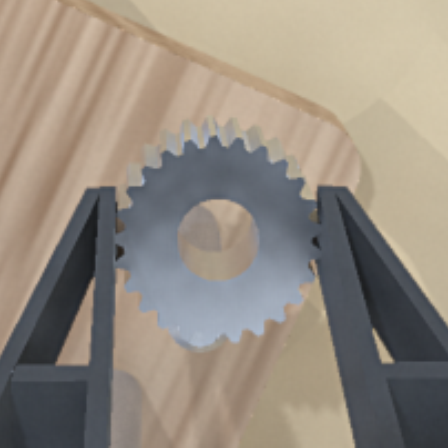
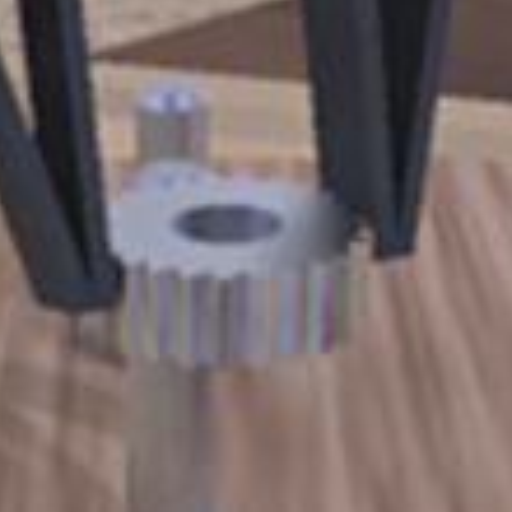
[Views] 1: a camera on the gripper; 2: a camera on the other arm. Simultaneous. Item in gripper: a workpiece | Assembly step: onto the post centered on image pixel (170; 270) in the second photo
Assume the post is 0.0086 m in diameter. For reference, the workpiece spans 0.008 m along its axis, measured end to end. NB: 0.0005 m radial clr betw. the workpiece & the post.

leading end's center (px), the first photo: x=213, y=213
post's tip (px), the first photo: x=200, y=324
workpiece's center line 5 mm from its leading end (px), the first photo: x=216, y=229
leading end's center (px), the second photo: x=225, y=311
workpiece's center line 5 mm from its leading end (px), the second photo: x=226, y=257
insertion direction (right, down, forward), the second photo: [0.03, 0.87, 0.49]
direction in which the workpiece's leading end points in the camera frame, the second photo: [0.03, 0.87, 0.49]
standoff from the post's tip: 2 mm
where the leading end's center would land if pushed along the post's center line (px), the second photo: x=225, y=331
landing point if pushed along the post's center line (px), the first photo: x=212, y=207
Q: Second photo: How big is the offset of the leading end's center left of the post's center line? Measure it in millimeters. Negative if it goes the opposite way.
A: -5
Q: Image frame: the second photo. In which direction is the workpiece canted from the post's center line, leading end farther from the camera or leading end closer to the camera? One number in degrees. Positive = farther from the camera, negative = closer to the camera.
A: 0
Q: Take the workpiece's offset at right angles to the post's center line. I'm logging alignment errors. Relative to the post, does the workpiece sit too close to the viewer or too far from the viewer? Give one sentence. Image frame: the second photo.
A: It sits too close to the viewer.
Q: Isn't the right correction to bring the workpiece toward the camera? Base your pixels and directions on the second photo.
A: No
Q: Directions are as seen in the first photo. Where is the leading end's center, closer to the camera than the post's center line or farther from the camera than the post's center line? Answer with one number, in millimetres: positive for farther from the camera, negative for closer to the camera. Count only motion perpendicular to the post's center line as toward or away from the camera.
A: -15
